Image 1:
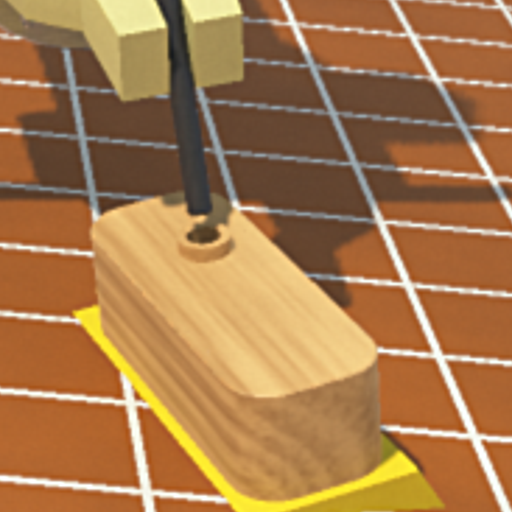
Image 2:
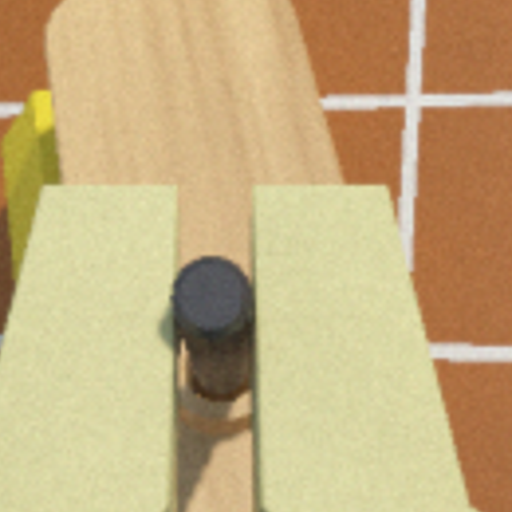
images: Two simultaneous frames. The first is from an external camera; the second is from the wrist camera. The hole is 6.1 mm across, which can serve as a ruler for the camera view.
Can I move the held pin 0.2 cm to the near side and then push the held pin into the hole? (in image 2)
No. That move goes the wrong way. Tilt the held pin's rear end 22.4° to the far side, pivoting on its tip. Shift the held pin 0.2 cm to the far side. Then push it straight in.
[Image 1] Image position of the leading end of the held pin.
(200, 214)
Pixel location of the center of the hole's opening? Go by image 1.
(203, 234)
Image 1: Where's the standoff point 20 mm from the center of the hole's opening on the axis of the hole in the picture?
(195, 134)
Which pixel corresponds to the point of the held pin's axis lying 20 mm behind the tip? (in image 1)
(183, 102)
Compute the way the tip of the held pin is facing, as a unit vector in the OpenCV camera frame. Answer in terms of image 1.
[0.16, 0.98, 0.08]
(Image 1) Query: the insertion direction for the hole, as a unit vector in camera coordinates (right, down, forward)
[0.15, 0.88, 0.45]
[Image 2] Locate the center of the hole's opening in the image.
(220, 367)
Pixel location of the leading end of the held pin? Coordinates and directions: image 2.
(220, 365)
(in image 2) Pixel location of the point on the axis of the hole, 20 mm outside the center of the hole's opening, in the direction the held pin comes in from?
(221, 238)
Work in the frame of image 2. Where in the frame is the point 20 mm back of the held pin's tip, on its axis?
(217, 339)
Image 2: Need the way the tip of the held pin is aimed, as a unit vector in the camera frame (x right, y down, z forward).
[0.02, 0.37, 0.93]
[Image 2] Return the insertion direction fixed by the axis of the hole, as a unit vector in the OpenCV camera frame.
[0.00, 0.70, 0.72]
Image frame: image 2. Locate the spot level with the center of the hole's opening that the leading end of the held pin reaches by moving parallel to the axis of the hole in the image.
(220, 383)
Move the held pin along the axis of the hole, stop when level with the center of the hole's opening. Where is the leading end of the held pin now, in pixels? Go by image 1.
(201, 230)
